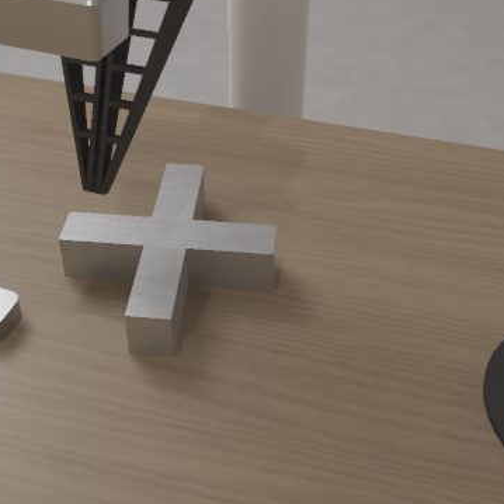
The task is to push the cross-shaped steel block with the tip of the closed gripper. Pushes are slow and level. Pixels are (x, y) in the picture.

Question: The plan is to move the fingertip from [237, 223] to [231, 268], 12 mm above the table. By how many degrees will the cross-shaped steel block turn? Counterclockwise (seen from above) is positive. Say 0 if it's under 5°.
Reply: -18
